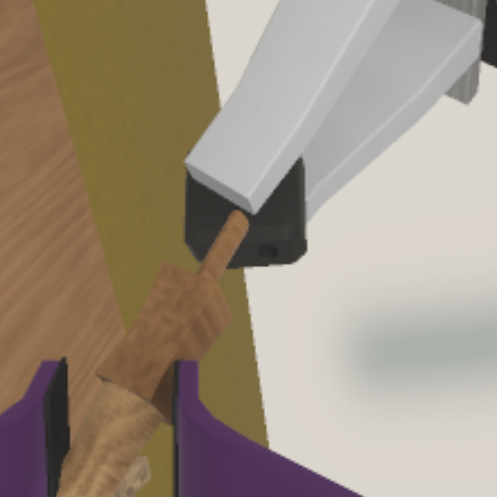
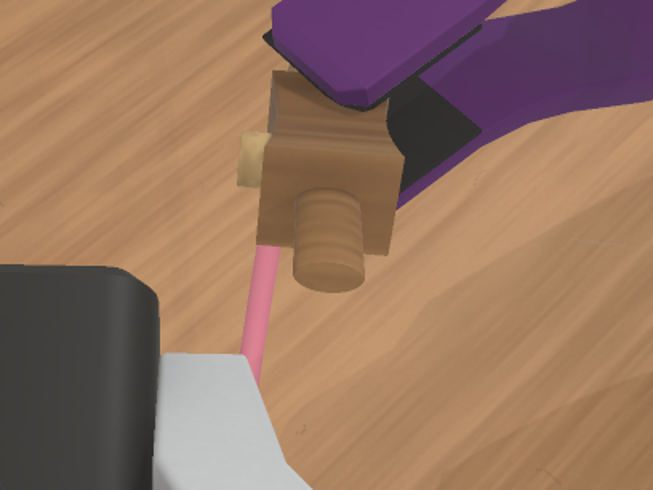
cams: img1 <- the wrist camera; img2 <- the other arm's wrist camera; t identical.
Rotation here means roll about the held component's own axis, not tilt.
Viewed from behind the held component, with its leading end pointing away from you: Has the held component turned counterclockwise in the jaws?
yes
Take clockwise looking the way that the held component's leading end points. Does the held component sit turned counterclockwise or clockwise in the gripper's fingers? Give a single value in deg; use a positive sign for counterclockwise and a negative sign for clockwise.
15
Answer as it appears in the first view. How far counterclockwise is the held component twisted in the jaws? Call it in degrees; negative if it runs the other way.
15
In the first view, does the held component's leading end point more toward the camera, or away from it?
away
